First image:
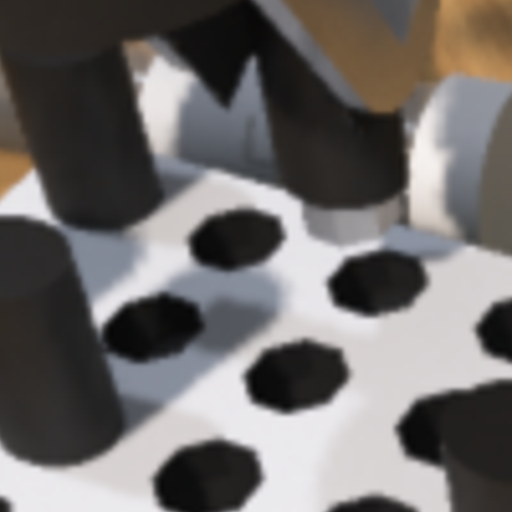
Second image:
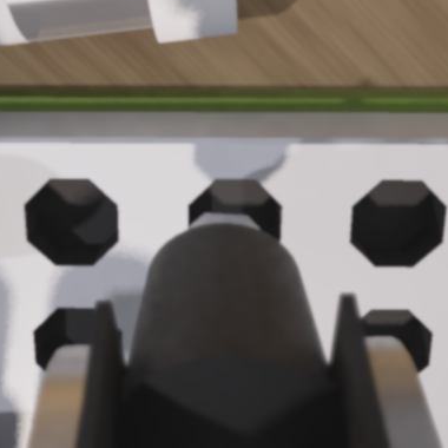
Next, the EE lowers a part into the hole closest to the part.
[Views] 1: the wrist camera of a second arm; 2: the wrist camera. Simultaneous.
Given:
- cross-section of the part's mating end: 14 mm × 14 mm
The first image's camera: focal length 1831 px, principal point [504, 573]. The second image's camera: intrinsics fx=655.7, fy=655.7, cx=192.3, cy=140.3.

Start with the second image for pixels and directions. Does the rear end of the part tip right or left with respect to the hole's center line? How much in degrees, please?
1 degree left
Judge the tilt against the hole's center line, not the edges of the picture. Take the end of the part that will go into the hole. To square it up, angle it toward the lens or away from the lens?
Toward the lens
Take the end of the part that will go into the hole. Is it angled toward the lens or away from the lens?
Away from the lens
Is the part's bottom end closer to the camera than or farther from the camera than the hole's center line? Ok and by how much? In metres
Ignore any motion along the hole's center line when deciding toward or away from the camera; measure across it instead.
0.000 m
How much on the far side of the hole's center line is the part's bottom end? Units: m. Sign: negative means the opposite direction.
0.000
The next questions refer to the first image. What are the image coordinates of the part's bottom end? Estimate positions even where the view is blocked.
[351, 218]
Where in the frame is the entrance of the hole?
[377, 282]
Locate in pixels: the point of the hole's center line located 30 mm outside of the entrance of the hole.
[349, 114]
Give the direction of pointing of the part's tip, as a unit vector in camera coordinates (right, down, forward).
[0.08, 0.68, 0.73]
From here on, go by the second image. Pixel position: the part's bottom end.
[223, 259]
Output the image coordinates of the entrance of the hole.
[234, 223]
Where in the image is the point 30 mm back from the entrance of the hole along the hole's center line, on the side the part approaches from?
[248, 325]
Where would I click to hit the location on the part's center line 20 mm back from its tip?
[226, 332]
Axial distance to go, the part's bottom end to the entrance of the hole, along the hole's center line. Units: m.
0.012 m
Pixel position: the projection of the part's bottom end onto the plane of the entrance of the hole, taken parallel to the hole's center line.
[220, 226]
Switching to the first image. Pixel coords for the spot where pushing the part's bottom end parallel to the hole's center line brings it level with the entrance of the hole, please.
[362, 280]
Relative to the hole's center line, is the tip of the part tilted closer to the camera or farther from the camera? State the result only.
Closer
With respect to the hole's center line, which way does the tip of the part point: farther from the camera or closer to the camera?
Closer
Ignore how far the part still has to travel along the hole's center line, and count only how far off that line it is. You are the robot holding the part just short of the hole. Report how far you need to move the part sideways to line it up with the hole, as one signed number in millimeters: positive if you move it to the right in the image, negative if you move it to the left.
+2 mm
